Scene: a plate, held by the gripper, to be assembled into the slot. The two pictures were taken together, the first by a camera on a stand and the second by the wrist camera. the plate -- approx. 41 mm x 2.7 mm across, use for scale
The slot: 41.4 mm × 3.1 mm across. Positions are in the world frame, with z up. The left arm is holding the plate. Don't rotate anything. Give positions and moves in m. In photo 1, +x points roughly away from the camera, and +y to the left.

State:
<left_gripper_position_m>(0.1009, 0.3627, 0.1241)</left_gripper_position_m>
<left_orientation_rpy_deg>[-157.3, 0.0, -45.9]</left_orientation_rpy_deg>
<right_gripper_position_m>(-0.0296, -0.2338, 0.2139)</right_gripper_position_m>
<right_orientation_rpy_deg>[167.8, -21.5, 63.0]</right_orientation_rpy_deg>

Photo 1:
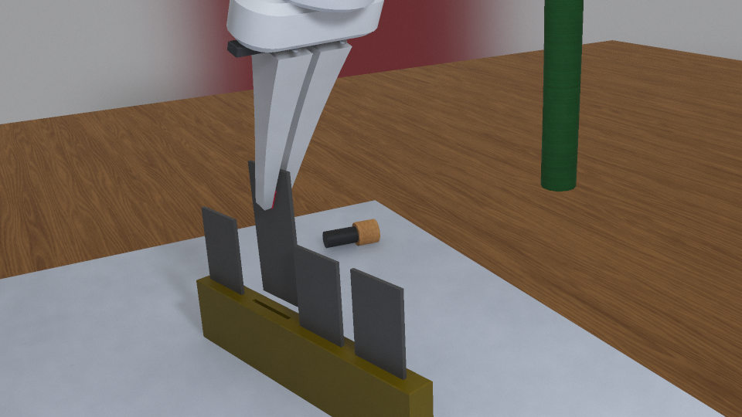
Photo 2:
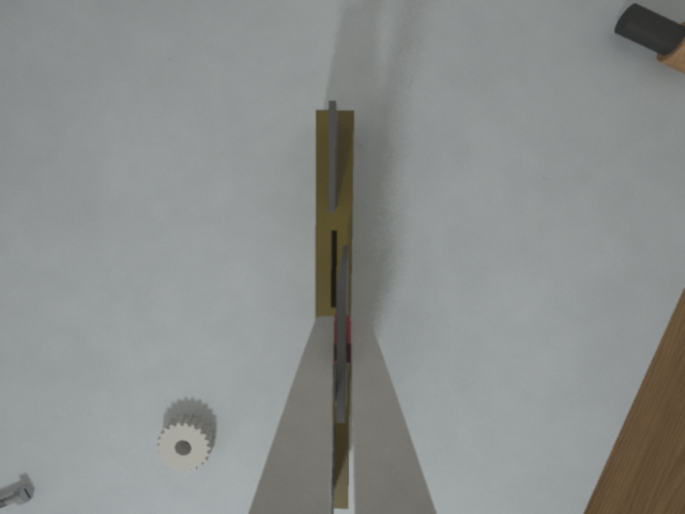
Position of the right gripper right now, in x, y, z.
(-0.0296, -0.2338, 0.2139)
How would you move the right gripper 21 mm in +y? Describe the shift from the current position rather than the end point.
(0.0000, 0.0210, 0.0000)
